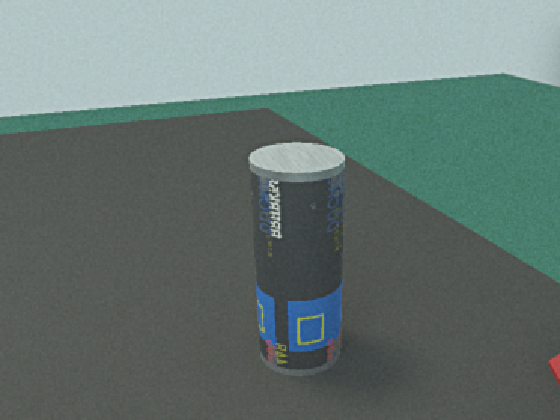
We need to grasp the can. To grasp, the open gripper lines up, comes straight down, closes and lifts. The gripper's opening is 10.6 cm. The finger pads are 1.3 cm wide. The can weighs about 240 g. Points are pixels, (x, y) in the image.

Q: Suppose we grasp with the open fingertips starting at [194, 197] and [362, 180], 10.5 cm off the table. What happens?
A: A finger catches its edge, and pushes it aside.
